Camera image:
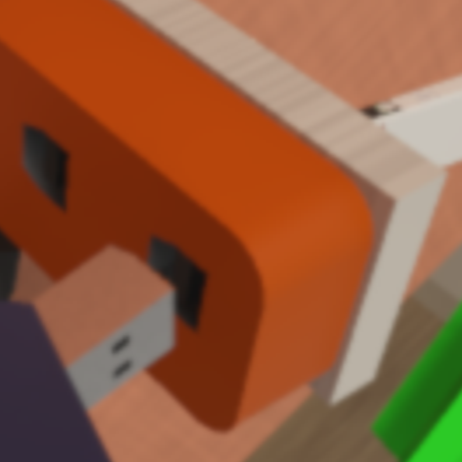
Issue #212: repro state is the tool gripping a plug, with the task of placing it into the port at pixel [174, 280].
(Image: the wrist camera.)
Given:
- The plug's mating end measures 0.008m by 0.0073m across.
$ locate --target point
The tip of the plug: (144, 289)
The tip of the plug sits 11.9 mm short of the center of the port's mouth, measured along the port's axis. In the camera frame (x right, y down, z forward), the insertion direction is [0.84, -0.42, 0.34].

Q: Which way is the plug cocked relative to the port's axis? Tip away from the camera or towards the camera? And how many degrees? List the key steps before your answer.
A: Tip at (144, 289)
10 mm back along its center line: (50, 358)
If it were straight, that would be at (46, 343)
The difference has a component of 5.7 px away from the camera
At about 5.09 px/mm, that's 5.7 / 5.09 = 1.1 mm
Its rear end leans asin(1.1 / 10) = 6° that way, so its tip points towards the camera
Answer: 6° towards
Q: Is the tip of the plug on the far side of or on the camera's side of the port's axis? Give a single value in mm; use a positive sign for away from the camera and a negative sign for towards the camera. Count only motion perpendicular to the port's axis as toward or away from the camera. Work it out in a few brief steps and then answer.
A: Tip at (144, 289), port at (174, 280)
Gap along the axis ≈ 11.9 mm
Pushed straight in, it lands at (253, 230)
Its miss has a component of 92.7 px towards the camera
Scale that way ≈ 6.03 px/mm
Offset = 92.7 / 6.03 = 15.4 mm
Answer: -15.4
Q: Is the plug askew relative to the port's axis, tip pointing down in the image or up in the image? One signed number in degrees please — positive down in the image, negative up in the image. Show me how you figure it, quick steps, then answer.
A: Tip at (144, 289)
10 mm back along its center line: (50, 358)
If it were straight, that would be at (46, 343)
The difference has a component of 15.4 px down in the image
At about 12.63 px/mm, that's 15.4 / 12.63 = 1.2 mm
Its rear end leans asin(1.2 / 10) = 7° that way, so its tip points up in the image
Answer: -7
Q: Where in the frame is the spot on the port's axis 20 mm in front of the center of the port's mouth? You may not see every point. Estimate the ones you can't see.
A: (6, 372)
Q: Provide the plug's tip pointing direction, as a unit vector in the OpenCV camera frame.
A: [0.80, -0.55, 0.24]
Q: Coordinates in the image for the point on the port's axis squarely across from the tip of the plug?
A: (76, 333)
